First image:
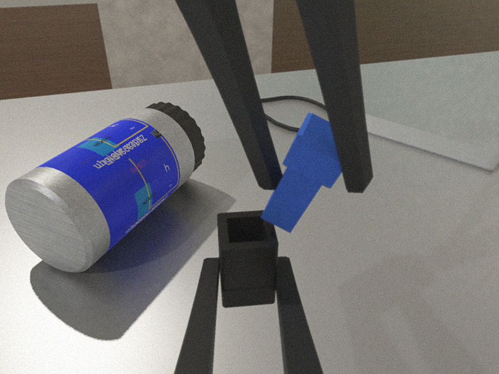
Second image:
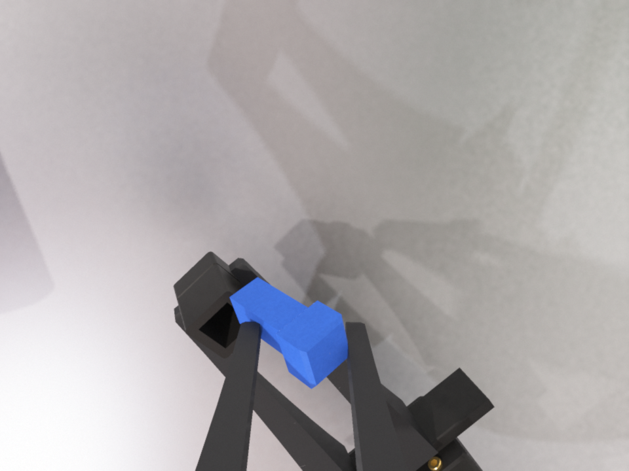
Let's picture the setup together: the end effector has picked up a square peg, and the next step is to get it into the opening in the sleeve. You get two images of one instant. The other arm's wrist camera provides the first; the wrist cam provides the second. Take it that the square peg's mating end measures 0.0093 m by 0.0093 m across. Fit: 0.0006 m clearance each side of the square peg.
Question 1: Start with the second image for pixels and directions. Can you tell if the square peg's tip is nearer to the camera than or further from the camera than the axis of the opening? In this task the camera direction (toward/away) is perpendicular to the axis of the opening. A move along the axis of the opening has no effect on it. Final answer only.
Nearer
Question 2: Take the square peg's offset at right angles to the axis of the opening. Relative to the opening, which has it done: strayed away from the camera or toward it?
toward
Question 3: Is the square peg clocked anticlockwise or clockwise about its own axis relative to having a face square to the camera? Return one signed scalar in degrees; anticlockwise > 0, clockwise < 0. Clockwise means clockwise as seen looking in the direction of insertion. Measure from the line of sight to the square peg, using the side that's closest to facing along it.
-27
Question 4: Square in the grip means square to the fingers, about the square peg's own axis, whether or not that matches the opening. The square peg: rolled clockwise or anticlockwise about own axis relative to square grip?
Anticlockwise
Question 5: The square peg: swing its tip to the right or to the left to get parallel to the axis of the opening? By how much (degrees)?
Right, 21°
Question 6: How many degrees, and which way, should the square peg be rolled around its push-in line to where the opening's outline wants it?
25° counterclockwise.
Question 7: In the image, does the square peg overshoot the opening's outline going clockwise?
Yes.
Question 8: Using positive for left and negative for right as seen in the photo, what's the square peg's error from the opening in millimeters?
-7.9 mm
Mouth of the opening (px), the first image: [246, 228]
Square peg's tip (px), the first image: [279, 215]
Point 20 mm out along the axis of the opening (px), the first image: [246, 168]
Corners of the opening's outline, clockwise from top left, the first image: [226, 218], [262, 215], [267, 240], [229, 243]
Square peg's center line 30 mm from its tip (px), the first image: [326, 137]
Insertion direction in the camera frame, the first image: [-0.01, 0.82, 0.58]
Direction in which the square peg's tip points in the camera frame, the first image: [-0.32, 0.66, 0.68]
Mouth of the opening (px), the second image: [226, 325]
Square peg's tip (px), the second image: [248, 299]
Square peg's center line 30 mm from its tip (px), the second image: [326, 352]
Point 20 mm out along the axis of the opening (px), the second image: [245, 373]
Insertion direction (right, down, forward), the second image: [-0.36, -0.42, 0.83]
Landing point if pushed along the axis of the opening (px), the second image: [246, 295]
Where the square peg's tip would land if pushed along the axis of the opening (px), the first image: [279, 220]
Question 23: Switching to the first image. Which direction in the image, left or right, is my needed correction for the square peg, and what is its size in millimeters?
Left, 9.2 mm
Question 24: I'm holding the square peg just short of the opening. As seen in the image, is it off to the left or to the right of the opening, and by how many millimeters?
To the right, 9.2 mm
